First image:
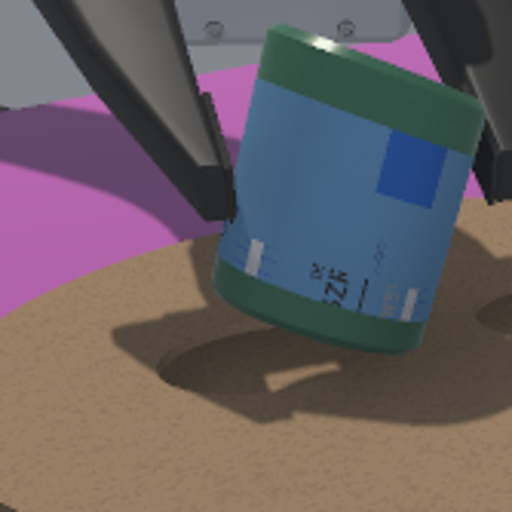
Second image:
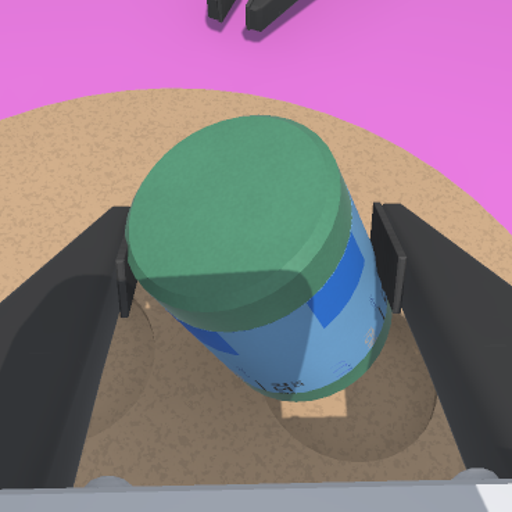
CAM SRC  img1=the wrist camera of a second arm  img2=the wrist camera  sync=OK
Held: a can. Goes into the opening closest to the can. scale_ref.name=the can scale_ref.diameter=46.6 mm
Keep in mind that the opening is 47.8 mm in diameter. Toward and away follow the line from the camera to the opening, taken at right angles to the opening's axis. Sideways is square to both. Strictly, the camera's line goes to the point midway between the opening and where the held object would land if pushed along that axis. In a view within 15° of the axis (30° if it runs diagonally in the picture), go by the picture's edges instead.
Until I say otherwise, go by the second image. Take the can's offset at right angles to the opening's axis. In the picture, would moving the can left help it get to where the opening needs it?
No
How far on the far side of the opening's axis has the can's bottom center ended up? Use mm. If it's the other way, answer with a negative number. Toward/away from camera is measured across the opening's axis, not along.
5.1
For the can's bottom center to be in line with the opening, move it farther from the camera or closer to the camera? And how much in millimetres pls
closer, 5.1 mm
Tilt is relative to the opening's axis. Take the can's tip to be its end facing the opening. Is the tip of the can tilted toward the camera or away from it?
away
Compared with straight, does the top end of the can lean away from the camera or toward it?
toward
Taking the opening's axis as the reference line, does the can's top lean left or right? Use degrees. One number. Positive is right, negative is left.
-21.4
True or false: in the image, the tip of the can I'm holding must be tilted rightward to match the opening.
False
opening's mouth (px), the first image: (264, 353)
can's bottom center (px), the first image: (316, 320)
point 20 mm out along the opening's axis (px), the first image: (245, 268)
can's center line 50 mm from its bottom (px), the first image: (374, 94)
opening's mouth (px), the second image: (347, 368)
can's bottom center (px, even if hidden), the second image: (305, 315)
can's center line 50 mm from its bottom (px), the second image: (235, 216)
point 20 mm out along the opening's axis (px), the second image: (363, 332)
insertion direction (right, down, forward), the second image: [-0.08, 0.66, 0.75]
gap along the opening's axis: 9.1 mm
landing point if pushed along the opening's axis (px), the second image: (300, 332)
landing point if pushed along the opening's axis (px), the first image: (324, 359)
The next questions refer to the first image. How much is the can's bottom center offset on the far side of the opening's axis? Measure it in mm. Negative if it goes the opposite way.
-9.3
